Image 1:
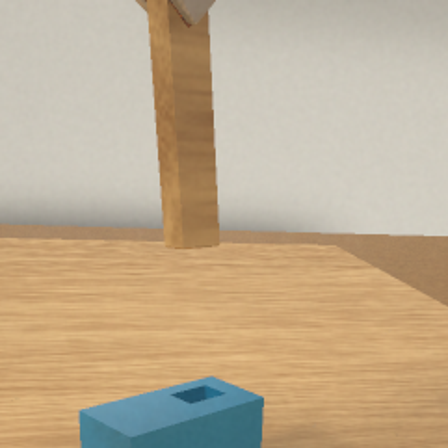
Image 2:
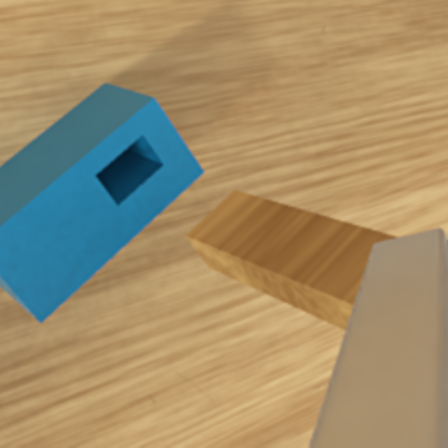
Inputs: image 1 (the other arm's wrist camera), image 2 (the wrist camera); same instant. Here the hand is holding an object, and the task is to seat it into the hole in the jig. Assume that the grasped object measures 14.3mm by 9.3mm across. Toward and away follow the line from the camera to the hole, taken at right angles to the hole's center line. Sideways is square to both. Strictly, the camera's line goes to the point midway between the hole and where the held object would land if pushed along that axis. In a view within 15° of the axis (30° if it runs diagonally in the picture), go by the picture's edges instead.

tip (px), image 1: (192, 247)
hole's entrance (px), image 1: (198, 394)
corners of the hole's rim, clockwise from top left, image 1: (169, 394), (205, 385), (226, 393), (190, 404)
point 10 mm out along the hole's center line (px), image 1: (198, 366)
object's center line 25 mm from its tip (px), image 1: (187, 161)
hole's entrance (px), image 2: (130, 170)
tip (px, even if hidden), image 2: (220, 227)
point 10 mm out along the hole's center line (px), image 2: (148, 178)
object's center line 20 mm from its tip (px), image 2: (267, 245)
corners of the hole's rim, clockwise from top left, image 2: (94, 175), (142, 134), (164, 164), (117, 206)
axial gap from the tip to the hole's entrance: 49.7 mm
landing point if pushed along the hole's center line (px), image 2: (120, 179)
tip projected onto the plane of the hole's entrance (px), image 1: (190, 396)

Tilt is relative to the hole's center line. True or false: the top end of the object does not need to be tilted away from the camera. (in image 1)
True

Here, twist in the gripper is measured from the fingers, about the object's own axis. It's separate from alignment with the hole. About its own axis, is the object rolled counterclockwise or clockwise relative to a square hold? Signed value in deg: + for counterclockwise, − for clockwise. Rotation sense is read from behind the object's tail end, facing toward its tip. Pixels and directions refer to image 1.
7.2

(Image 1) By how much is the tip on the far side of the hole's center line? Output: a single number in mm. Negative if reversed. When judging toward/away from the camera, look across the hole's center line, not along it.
-2.4

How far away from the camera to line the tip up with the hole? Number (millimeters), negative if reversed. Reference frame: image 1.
2.4

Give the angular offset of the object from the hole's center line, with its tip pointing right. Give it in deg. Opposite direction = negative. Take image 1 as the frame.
4.3

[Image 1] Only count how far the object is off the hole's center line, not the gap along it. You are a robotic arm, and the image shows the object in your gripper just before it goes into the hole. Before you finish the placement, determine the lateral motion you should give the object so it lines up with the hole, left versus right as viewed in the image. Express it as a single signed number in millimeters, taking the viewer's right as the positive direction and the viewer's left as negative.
+2.5 mm

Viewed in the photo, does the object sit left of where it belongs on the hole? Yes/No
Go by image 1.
Yes

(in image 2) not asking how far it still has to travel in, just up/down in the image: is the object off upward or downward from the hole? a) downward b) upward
a

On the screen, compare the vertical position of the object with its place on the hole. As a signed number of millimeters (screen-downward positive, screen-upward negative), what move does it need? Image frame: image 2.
-3.2 mm
